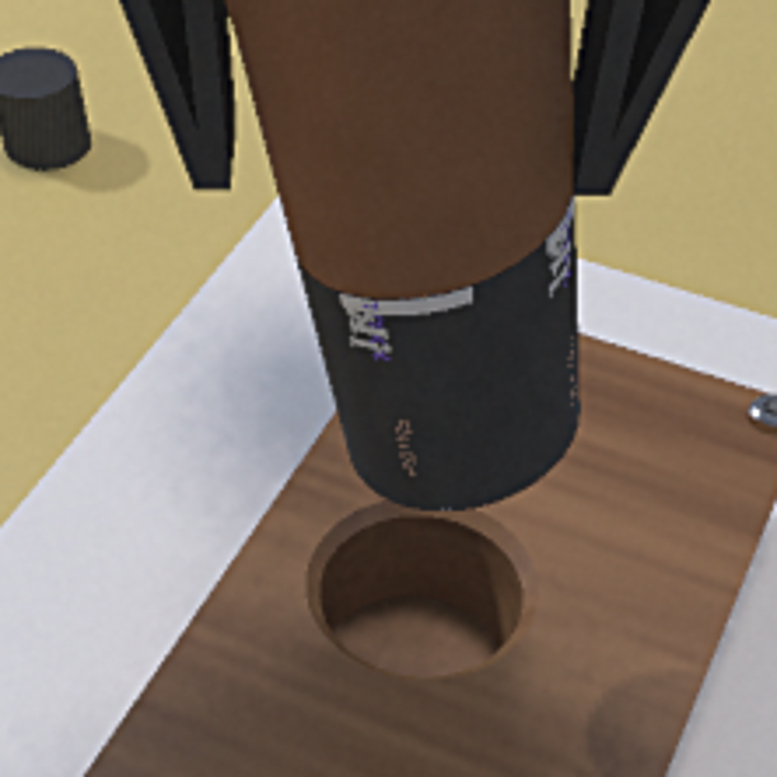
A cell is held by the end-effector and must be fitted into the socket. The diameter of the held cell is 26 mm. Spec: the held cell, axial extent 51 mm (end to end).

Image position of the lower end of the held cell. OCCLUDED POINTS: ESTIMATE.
(461, 426)
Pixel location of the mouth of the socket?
(422, 583)
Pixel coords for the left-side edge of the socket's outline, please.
(320, 572)
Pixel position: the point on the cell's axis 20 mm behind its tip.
(437, 260)
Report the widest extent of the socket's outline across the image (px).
206
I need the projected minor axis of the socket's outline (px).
161
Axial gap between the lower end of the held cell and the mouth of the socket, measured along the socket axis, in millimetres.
31.0 mm
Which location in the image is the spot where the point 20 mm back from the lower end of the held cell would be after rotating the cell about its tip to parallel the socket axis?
(483, 258)
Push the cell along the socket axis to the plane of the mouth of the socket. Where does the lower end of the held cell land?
(438, 605)
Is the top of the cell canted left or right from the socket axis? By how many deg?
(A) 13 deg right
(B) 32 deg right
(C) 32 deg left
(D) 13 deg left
D
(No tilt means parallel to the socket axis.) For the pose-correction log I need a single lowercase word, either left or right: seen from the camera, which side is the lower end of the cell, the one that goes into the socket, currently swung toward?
right
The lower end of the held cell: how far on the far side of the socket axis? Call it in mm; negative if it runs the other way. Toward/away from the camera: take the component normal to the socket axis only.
-3.6
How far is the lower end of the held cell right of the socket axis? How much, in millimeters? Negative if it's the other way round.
2.6
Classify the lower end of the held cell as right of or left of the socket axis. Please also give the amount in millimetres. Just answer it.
2.6 mm right
